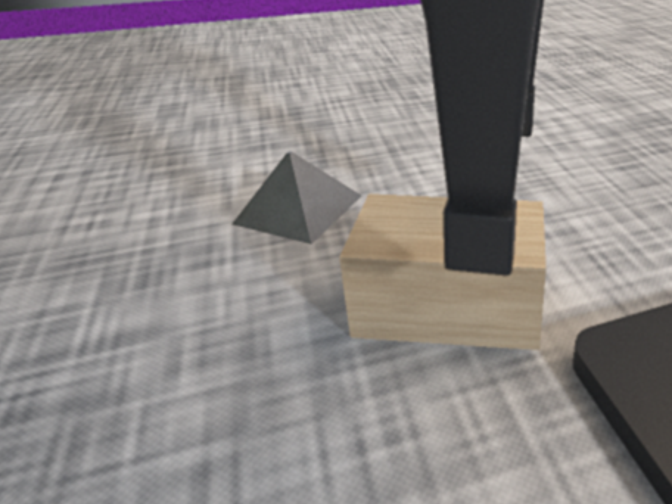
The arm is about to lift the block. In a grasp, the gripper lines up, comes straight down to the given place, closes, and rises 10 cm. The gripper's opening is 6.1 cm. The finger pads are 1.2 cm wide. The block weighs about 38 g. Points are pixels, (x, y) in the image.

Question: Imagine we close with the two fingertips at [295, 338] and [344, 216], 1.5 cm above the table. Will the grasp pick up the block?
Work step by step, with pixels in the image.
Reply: Way in: clear.
Between the pads: nothing. They close 0.4 cm to the side of it.
Answer: No.
